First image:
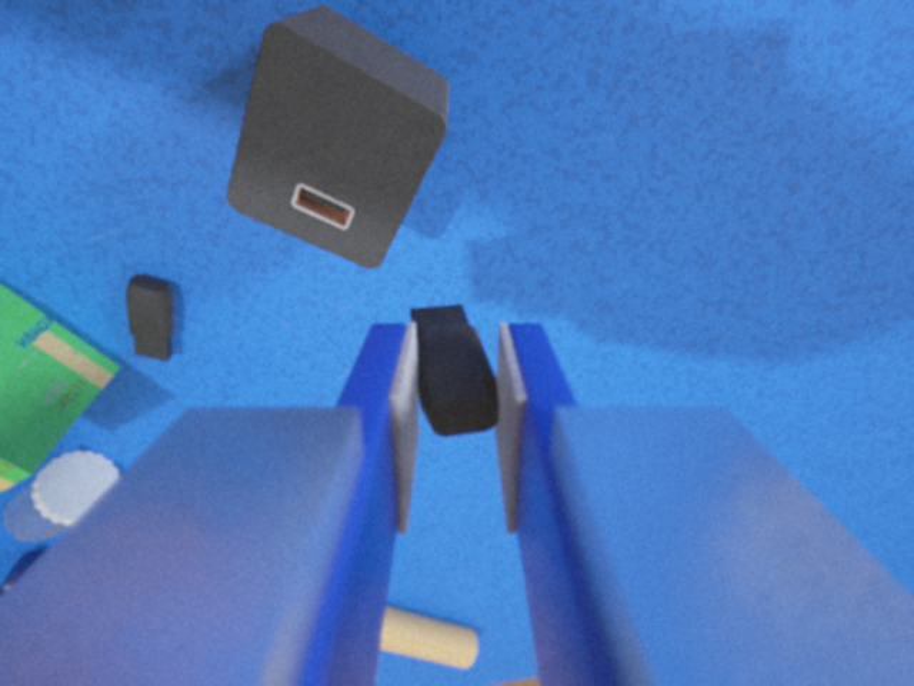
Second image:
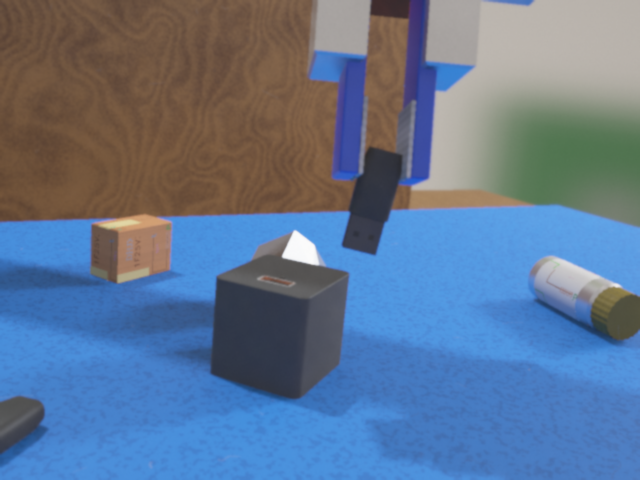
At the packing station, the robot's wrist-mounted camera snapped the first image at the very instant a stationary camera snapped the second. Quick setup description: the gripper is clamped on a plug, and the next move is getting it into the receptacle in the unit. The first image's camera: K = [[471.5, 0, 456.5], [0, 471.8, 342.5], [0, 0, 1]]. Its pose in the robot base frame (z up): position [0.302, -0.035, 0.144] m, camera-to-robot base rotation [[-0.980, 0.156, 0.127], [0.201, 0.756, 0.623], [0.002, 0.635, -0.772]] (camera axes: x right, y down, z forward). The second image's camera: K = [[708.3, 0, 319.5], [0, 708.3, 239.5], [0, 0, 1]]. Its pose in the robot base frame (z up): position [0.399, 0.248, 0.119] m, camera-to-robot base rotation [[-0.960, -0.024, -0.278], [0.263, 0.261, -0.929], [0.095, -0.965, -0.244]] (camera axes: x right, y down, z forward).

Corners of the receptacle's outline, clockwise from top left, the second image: [258, 279], [264, 276], [293, 283], [288, 286]
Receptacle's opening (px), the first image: [323, 207]
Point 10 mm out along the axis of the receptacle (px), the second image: [278, 255]
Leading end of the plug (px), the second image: [358, 250]
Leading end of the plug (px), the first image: [436, 314]

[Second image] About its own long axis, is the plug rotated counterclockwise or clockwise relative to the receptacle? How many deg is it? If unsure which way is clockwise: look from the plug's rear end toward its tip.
Counterclockwise, 28 degrees

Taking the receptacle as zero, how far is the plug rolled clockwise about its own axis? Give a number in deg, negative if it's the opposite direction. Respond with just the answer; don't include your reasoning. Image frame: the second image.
-28

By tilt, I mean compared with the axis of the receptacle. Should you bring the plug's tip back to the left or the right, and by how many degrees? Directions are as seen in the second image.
The right, 9°

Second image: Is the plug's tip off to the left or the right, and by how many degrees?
The left, 9°
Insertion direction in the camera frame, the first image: [0.00, -0.64, 0.77]
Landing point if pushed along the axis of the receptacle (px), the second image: [352, 301]

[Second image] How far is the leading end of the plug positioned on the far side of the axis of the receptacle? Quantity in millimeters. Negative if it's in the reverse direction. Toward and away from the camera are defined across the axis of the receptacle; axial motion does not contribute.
-15

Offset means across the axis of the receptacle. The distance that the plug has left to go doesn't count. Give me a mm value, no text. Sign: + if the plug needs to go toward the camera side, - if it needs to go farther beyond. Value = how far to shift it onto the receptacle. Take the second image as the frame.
-15
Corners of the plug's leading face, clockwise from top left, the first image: [409, 307], [462, 303], [462, 320], [410, 325]
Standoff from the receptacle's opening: 19 mm

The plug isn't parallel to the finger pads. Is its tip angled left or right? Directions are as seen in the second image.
Left

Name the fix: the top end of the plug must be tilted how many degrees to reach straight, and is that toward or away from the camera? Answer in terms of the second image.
7 degrees toward the camera
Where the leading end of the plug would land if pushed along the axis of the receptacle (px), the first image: [438, 271]
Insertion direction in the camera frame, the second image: [-0.09, 0.97, 0.24]
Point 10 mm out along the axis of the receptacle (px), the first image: [313, 226]
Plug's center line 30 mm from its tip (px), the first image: [459, 397]
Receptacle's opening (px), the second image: [276, 281]

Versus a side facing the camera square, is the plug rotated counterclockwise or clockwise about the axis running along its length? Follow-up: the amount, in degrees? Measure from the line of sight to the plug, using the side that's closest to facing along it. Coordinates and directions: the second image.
Counterclockwise, 10 degrees
